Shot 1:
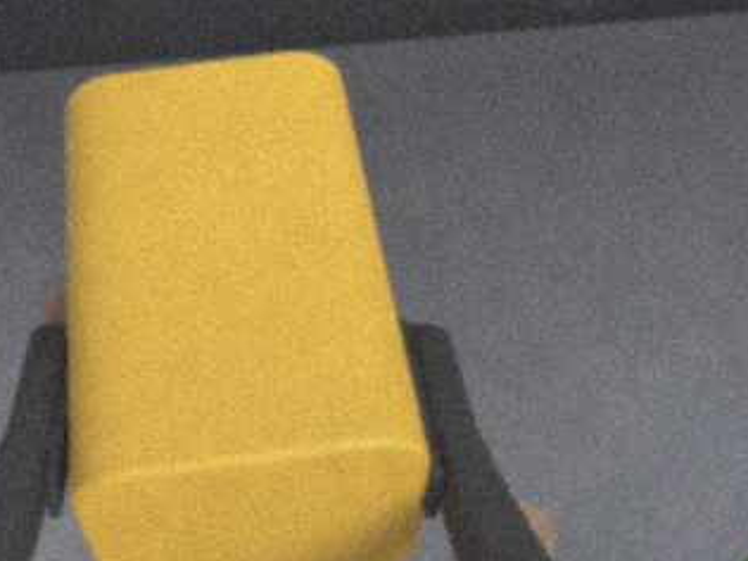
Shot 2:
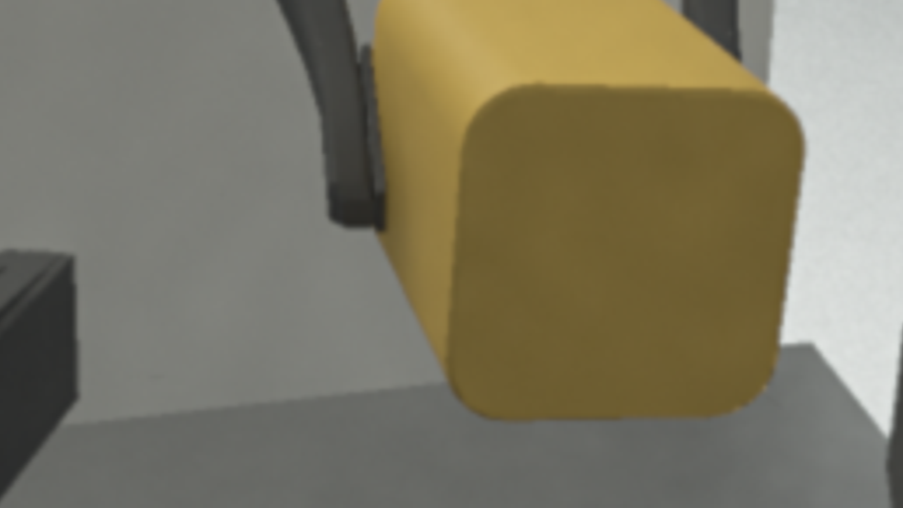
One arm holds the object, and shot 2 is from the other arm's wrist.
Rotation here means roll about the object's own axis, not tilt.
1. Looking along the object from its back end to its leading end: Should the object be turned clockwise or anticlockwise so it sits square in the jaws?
Clockwise
